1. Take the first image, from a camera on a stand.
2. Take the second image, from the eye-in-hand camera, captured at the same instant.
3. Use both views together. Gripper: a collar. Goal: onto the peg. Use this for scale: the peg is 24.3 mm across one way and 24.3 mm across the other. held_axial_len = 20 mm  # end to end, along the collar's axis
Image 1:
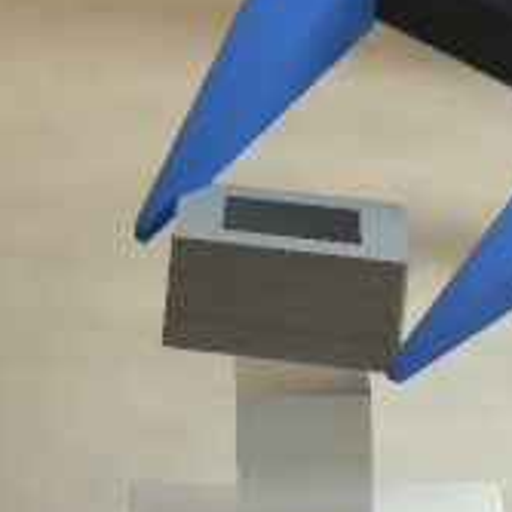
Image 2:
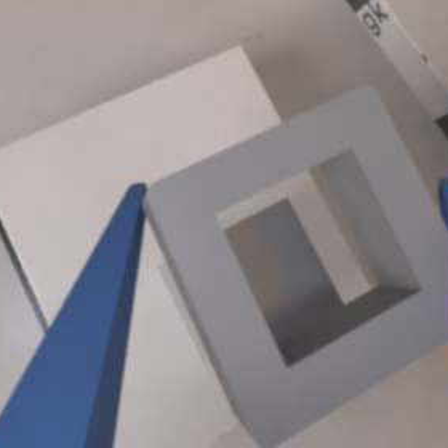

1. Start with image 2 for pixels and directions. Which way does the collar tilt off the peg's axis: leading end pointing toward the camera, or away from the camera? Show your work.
If it were straight, the collar would be seen about 20° from end-on
It's seen about 14° from end-on
Its back end leans 20 - 14 = 6° toward the camera, so its leading end points away from the camera
Answer: away
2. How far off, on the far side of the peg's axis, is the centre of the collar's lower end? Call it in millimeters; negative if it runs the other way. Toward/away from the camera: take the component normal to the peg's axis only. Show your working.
Image 2: leading end at (290, 254), peg at (265, 281)
Image 1: leading end at (280, 327), peg at (301, 373)
Let g be the gap along the axis, d the offset away from image 2's camera, and s the offset downward in image 2
s ≈ -4.0 mm
In image 2 it looks 5.3 mm out along the axis: 0.3 g + 0.95 d + 0.04 s = 5.3
In image 1 it looks 8.3 mm out along the axis: 0.95 g + 0.09 d + 0.31 s = 8.3
Solving: g = 9.8 mm, d = 2.7 mm
Answer: 2.7
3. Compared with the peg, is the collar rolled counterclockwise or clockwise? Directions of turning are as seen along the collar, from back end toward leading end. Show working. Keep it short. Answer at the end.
Across its leading end, its midline runs from (241, 150) to (342, 362)
Matched to the peg, that would run from (238, 152) to (345, 360)
So it's rolled about 2° clockwise
Answer: clockwise
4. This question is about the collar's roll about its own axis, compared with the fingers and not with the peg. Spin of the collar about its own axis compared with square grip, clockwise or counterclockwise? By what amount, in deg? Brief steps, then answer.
Across its leading end, its midline runs from (241, 150) to (342, 362)
Square in the fingers, that would run from (288, 140) to (292, 377)
So it's rolled about 26° counterclockwise
Answer: counterclockwise, 26°
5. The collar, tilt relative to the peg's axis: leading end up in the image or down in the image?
up
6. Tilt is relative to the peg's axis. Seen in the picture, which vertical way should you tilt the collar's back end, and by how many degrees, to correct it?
Up, 3°
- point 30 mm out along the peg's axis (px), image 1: (299, 215)
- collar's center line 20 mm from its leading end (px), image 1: (291, 221)
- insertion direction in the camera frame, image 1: [0.03, 0.99, 0.16]
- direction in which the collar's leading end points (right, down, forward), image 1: [-0.09, 0.98, 0.16]
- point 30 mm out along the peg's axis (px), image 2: (322, 272)
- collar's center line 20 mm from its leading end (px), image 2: (320, 252)
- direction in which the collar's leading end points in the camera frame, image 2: [-0.20, 0.27, 0.94]
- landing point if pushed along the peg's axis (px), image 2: (274, 258)
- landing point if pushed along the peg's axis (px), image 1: (281, 378)
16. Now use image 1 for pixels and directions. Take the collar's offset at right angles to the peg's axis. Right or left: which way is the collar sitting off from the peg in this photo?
left
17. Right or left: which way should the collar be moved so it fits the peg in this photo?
right
